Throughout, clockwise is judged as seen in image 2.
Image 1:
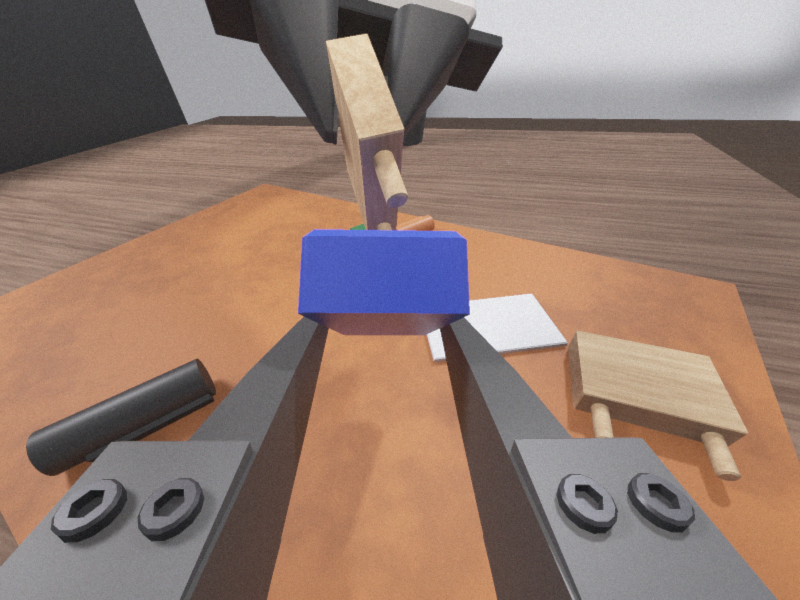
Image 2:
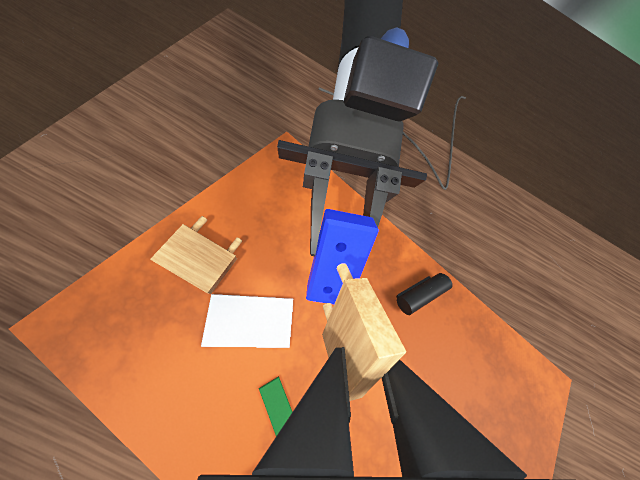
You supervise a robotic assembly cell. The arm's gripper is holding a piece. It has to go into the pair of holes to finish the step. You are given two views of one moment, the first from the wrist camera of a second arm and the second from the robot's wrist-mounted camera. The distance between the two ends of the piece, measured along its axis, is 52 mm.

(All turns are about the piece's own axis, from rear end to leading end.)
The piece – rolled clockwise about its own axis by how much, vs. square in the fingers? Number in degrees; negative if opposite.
12
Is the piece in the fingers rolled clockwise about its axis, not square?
yes
